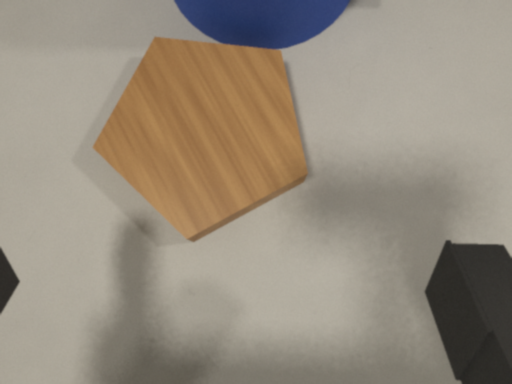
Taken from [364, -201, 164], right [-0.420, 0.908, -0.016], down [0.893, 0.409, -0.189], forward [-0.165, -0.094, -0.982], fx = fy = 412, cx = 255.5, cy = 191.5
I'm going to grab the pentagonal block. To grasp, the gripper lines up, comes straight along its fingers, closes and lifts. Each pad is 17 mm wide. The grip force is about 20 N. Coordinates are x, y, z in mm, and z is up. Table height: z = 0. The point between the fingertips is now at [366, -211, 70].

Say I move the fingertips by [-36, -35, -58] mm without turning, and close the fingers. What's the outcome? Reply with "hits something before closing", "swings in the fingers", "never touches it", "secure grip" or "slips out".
secure grip

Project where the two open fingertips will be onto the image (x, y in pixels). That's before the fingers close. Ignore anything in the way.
[68, 138] and [316, 142]

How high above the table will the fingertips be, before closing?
12 mm

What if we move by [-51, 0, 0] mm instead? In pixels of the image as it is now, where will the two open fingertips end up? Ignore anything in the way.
[114, 66] and [507, 71]

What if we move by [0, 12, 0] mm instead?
[52, 279] and [486, 290]

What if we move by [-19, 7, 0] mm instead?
[75, 192] and [492, 201]

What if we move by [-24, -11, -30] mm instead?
[75, 174] and [385, 180]
